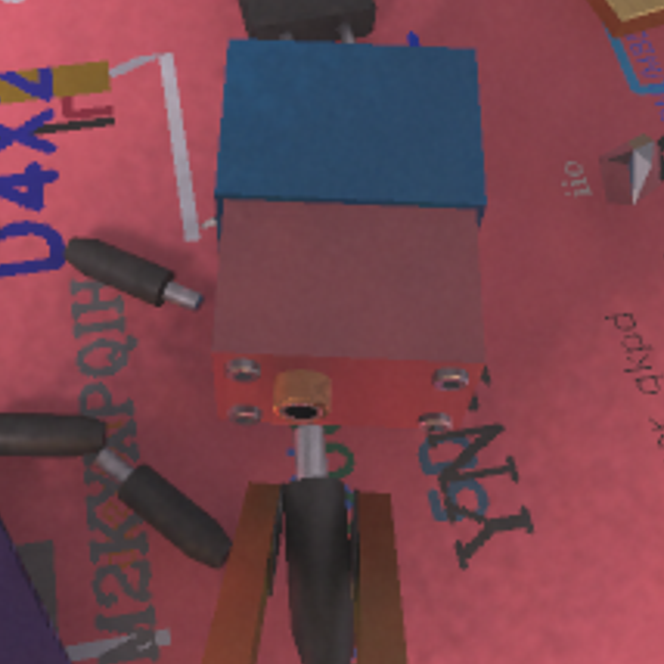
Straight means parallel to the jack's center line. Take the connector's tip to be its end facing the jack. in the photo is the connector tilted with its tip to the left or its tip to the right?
left

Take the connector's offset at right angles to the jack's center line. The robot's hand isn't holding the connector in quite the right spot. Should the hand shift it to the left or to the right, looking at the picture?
It should shift it to the left.

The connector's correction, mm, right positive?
-1.3 mm

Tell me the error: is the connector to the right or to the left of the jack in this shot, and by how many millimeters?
To the right, 1.3 millimeters

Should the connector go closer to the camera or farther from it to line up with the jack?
Farther

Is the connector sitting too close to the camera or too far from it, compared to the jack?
Too close

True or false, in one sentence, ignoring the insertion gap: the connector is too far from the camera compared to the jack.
False, it is not too far from the camera.
